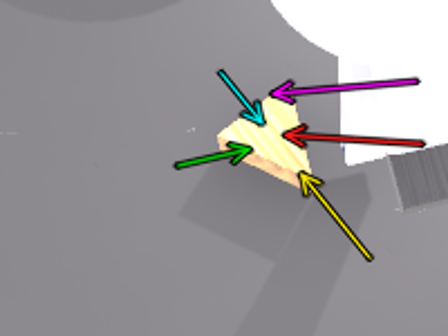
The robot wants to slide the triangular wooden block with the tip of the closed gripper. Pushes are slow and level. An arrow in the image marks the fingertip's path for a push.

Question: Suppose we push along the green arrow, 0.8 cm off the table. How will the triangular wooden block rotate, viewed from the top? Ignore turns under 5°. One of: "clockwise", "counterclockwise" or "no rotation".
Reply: clockwise
